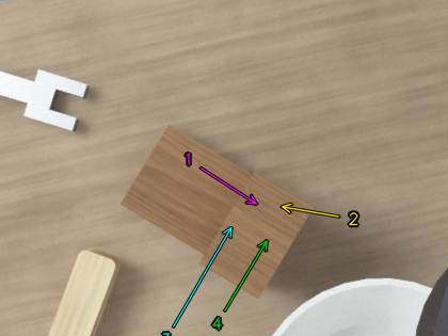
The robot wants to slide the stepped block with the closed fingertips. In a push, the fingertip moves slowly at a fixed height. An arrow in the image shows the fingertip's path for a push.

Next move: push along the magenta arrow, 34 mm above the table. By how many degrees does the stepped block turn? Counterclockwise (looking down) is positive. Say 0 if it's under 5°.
-10
